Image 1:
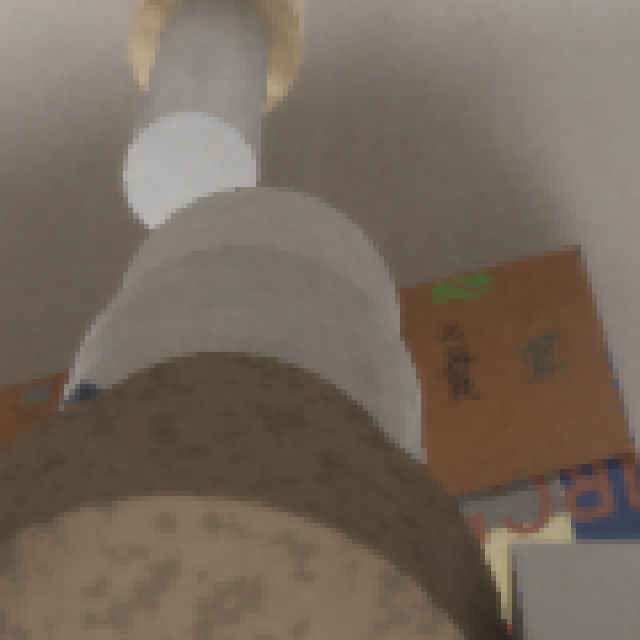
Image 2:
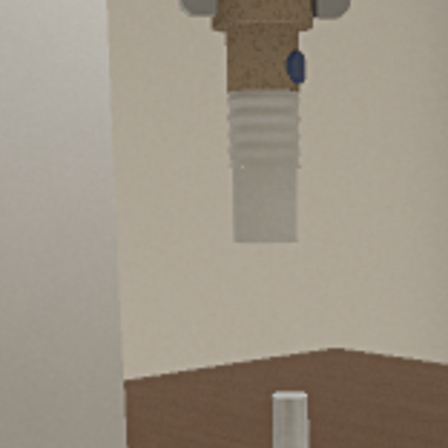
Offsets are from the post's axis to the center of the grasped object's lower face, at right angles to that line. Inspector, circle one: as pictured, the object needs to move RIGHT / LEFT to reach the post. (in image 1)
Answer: Left
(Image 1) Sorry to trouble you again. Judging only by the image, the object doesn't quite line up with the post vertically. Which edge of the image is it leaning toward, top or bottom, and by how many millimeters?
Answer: Top, 0.8 mm
